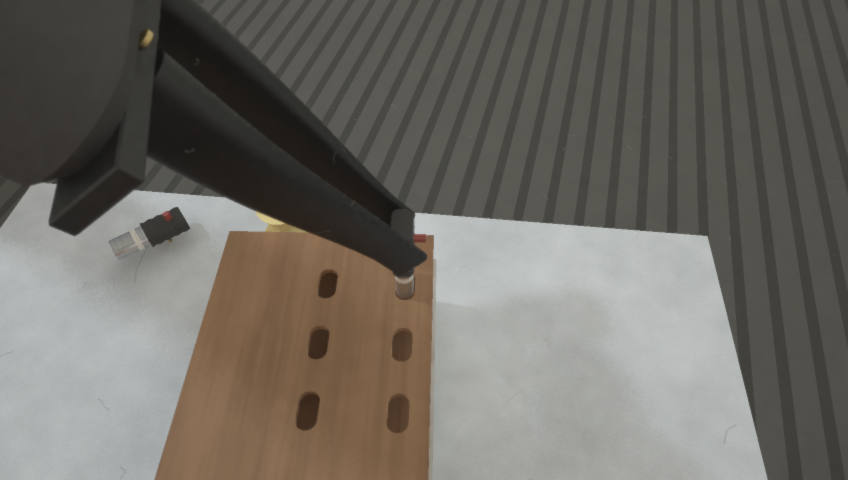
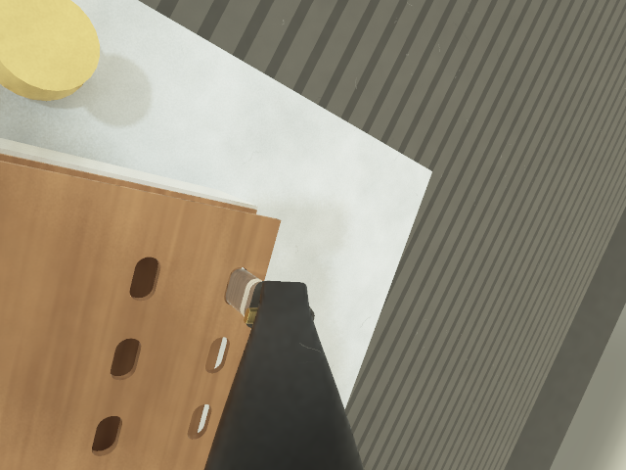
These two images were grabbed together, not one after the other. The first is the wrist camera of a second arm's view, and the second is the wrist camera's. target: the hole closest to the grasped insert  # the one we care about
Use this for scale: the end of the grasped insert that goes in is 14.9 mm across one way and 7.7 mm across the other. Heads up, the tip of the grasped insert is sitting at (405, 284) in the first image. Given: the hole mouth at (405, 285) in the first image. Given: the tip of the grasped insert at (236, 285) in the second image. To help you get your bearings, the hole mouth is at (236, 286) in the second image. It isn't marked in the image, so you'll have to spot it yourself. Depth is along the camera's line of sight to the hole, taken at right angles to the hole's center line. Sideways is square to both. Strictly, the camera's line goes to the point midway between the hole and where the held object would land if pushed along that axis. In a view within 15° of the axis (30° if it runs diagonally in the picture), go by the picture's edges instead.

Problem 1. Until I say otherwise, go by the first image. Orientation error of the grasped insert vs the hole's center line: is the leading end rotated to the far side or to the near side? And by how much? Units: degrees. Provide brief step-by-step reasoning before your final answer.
Leading end at (405, 284)
30 mm back along its center line: (403, 245)
If it were straight, that would be at (403, 245)
The difference has a component of 0.0 px to the far side
At about 1.93 px/mm, that's 0.0 / 1.93 = 0.0 mm
Its rear end leans asin(0.0 / 30) = 0° that way
Answer: 0°
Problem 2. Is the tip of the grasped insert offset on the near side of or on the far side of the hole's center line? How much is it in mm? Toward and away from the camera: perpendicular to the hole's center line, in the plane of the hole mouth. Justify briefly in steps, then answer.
The first image: leading end at (405, 284), hole at (405, 285)
The second image: leading end at (236, 285), hole at (236, 286)
Let g be the gap along the axis, d the offset away from the first image's camera, and s the offset to the right in the first image
s ≈ -0.1 mm
In the first image it looks 0.2 mm out along the axis: 0.54 g + 0.84 d = 0.2
In the second image it looks -0.1 mm out along the axis: 0.58 g - 0.45 d + 0.68 s = -0.1
Solving: g = 0.1 mm, d = 0.2 mm
Answer: Far side, 0.2 mm
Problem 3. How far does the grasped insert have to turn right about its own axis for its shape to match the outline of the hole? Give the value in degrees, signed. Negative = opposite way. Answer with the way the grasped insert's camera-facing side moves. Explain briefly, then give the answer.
Across its leading end, its midline runs from (397, 284) to (413, 285)
Matched to the hole, that would run from (397, 284) to (413, 285)
So it's rolled about 0°
Answer: 0
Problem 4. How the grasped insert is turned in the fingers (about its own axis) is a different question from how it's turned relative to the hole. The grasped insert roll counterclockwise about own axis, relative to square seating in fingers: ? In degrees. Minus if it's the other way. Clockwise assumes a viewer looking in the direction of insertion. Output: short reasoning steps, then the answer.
Across its leading end, its midline runs from (397, 284) to (413, 285)
Square in the fingers, that would run from (397, 286) to (413, 283)
So it's rolled about 15° clockwise
Answer: -15
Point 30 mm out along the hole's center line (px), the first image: (403, 246)
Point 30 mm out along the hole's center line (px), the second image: (276, 316)
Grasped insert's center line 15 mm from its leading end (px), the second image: (255, 300)
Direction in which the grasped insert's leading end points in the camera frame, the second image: [-0.60, -0.26, 0.76]
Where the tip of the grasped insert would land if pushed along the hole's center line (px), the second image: (236, 285)
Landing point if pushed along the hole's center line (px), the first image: (405, 285)
